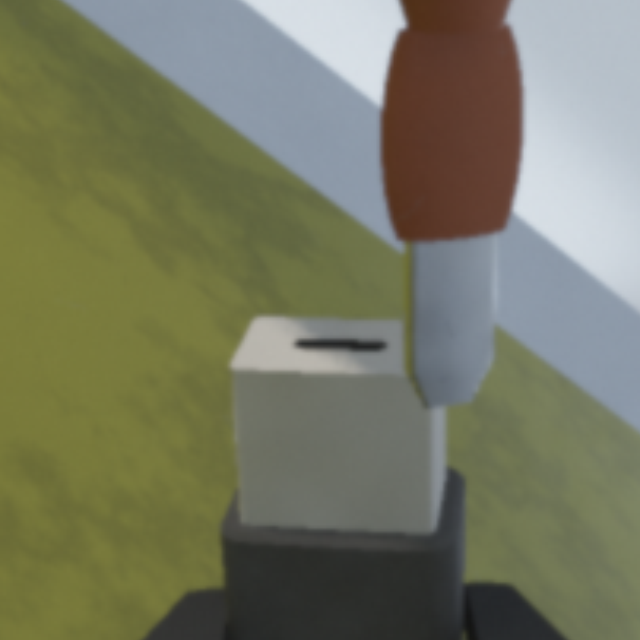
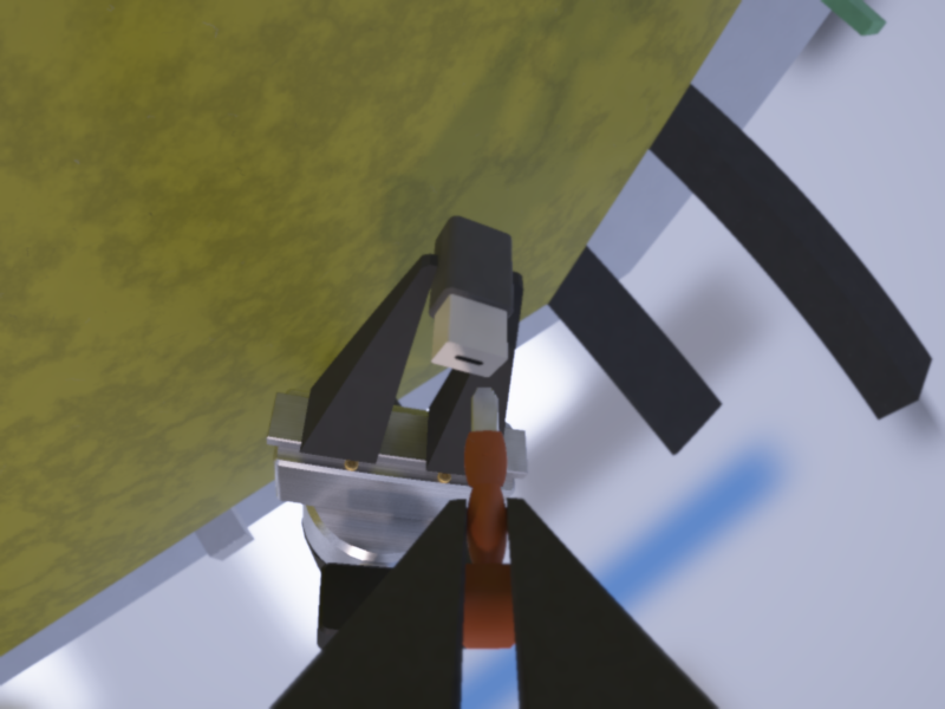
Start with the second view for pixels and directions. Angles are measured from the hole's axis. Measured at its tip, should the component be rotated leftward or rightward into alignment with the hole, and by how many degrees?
Rightward, 2°
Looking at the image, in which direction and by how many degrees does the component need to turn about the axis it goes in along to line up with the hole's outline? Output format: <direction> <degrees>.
clockwise 27
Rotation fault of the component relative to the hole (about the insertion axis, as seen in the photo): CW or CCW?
CCW
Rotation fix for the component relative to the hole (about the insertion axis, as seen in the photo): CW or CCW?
CW
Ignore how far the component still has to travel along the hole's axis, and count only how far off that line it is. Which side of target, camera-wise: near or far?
Far.
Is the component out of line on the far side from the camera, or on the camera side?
On the far side from the camera, 12 mm.
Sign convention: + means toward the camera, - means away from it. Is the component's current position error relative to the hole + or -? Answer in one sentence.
The error is -.
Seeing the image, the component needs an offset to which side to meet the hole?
The left
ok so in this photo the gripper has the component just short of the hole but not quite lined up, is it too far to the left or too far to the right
too far to the right
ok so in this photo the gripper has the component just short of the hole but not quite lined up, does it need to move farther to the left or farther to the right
farther to the left
